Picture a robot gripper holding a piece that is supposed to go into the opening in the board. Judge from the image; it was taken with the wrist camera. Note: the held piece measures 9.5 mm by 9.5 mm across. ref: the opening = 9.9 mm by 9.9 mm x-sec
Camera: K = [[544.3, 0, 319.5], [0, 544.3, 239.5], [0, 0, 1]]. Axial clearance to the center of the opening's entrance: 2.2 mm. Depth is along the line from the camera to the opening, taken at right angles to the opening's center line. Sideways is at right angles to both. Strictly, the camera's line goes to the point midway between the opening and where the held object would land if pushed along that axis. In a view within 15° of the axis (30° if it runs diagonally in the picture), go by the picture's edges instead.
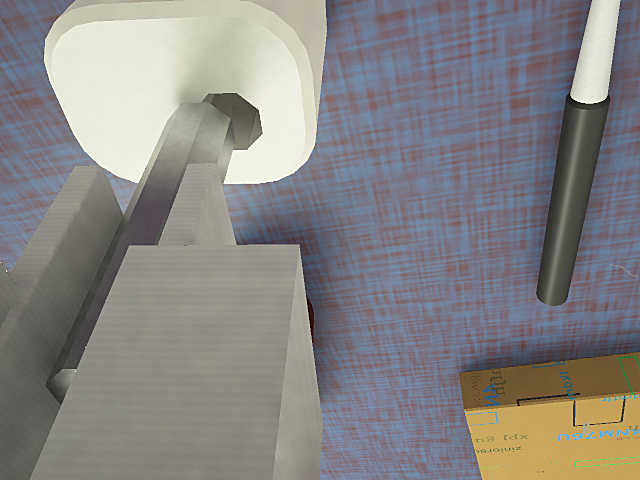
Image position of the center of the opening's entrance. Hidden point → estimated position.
(228, 122)
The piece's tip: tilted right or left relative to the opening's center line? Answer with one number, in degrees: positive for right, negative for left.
0
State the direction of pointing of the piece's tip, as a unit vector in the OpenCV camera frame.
[0.05, -0.70, 0.71]
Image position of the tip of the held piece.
(201, 131)
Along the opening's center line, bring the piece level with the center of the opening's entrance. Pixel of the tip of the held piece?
(204, 123)
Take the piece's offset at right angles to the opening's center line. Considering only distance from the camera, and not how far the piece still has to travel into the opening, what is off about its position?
It is too far from the camera
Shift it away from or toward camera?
Toward
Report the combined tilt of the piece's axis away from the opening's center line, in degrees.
0 degrees
